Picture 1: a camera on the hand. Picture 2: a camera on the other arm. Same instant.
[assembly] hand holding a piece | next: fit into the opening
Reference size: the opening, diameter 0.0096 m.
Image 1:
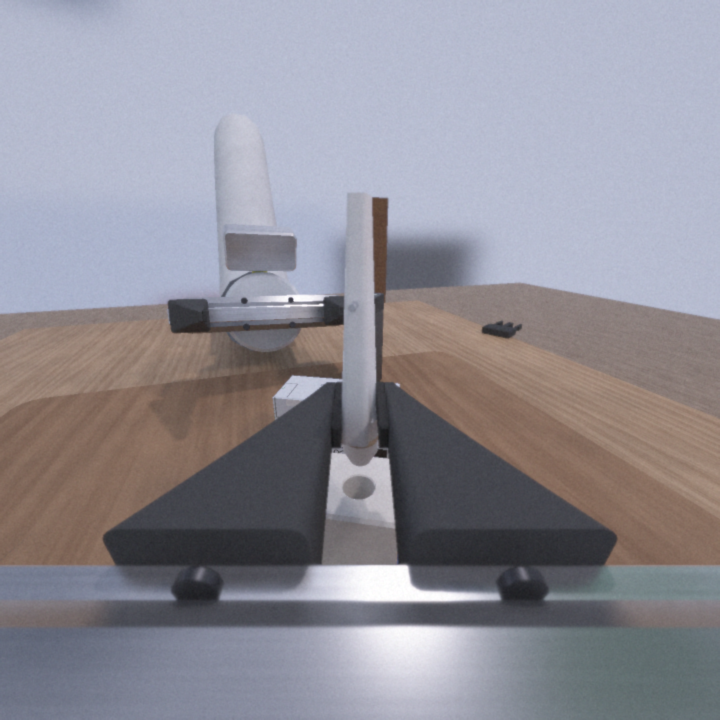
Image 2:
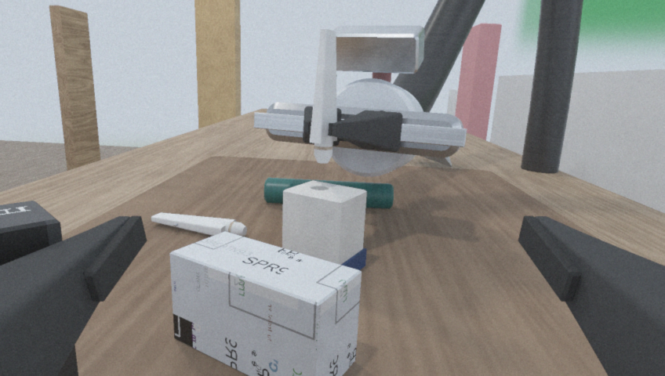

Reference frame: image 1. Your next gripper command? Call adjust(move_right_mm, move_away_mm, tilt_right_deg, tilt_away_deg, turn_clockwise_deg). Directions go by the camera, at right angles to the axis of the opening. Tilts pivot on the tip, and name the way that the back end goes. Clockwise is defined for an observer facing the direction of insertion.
adjust(-0.5, 3.7, 0, 0, 0)
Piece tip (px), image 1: (360, 459)
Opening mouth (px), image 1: (358, 486)
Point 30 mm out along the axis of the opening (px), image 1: (358, 396)
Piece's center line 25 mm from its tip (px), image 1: (360, 375)
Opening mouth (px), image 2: (319, 187)
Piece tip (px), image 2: (322, 162)
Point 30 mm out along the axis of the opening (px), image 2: (322, 129)
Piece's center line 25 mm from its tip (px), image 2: (324, 113)
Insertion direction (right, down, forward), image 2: [-0.05, 0.97, 0.25]
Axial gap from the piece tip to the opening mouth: 13 mm
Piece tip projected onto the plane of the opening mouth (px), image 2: (321, 186)
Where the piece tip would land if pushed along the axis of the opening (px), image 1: (360, 495)
